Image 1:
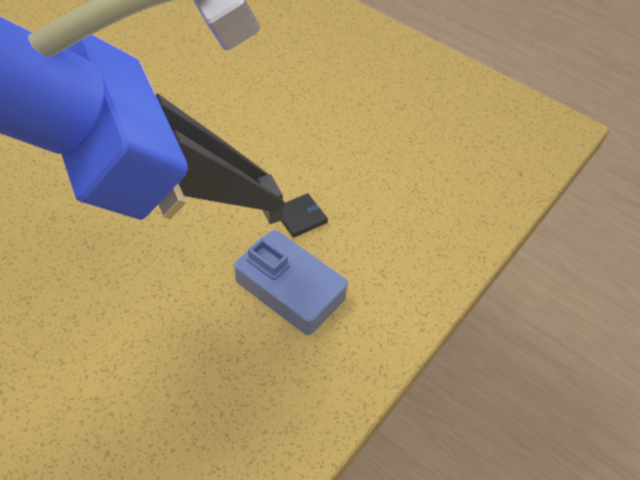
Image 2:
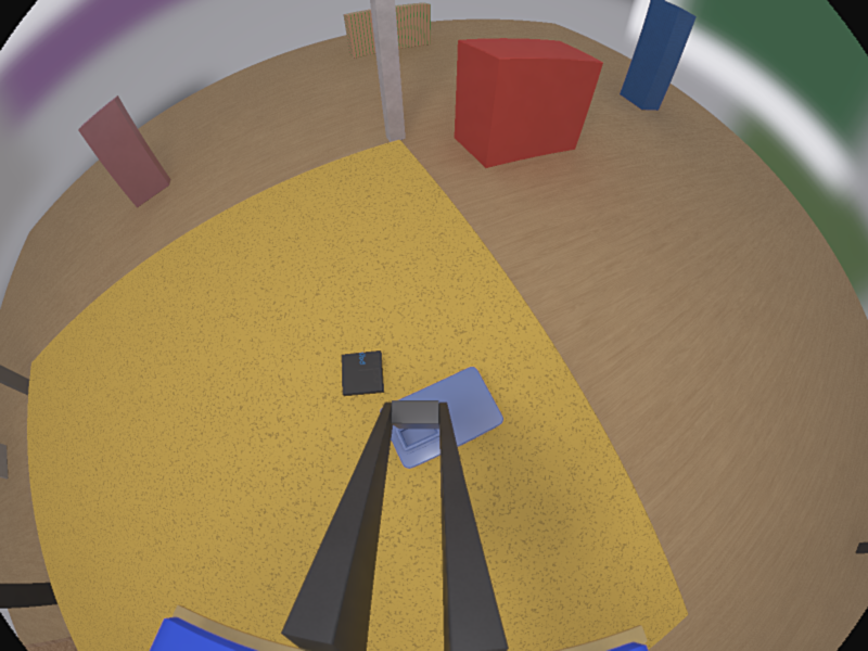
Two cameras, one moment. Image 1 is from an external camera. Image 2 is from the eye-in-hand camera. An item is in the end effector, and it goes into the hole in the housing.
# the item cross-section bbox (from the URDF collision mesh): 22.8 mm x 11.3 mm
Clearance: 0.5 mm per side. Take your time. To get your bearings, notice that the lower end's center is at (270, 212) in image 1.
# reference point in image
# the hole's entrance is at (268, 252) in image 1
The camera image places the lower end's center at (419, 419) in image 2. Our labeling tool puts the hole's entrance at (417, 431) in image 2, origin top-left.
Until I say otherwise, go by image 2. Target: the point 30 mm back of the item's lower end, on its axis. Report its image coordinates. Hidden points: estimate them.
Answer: (414, 412)
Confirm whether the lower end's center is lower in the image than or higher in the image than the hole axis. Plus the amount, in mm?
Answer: higher, 1.0 mm
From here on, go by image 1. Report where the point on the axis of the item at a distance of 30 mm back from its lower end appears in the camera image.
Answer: (269, 186)
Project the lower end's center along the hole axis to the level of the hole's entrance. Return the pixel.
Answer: (270, 255)
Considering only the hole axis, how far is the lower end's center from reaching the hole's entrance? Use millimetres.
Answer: 56.1 mm
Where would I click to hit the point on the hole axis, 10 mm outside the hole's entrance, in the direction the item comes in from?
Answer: (268, 245)
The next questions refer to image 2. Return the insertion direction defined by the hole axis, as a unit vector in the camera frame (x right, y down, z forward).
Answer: [0.01, 0.41, 0.91]
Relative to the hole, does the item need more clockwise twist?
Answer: No.
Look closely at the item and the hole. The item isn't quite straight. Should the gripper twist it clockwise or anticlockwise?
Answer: anticlockwise
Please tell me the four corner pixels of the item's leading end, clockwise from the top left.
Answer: (399, 409), (439, 409), (439, 429), (398, 429)
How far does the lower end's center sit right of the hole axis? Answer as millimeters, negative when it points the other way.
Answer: 3.6
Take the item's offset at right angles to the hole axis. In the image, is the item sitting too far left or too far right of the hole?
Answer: Right
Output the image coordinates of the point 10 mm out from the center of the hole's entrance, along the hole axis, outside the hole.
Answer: (417, 430)
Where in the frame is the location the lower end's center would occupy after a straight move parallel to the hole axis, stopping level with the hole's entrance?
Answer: (422, 430)
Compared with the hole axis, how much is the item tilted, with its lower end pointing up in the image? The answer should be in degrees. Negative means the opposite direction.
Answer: 2
